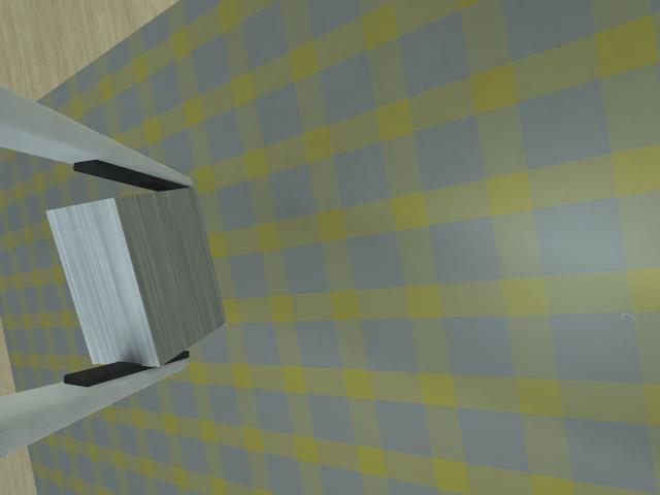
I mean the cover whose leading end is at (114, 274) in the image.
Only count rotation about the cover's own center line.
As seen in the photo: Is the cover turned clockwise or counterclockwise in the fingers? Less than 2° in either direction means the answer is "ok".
Counterclockwise
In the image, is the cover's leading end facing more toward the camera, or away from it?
Away
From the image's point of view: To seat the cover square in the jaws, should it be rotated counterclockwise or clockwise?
Clockwise
